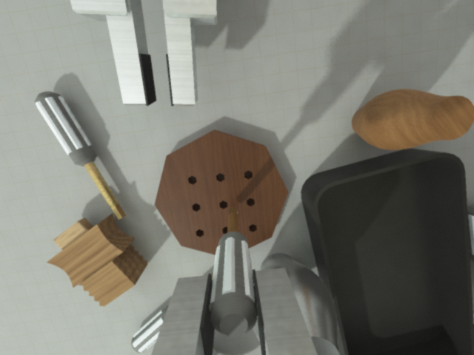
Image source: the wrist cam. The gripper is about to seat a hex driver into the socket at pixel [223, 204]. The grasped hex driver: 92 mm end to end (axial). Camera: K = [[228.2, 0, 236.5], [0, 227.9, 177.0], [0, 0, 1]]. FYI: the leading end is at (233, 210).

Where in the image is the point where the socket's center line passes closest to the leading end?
(223, 207)
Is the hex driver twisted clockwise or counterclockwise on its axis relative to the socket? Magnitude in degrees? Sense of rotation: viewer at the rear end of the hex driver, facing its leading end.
Hard to tell from this view: probably between 16.0° clockwise and 13.0° counterclockwise. I'd look again from closer, or from another side.
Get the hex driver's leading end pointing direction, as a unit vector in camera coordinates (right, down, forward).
[-0.02, -0.22, 0.98]
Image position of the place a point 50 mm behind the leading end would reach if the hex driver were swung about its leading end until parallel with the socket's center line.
(233, 249)
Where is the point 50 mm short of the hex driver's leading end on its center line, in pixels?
(233, 249)
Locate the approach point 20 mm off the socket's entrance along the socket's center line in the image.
(222, 215)
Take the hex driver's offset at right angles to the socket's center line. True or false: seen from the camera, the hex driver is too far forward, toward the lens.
False
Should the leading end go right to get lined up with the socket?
no
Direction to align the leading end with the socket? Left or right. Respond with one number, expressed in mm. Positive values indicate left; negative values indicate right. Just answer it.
6.9
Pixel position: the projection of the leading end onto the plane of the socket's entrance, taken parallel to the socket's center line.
(233, 207)
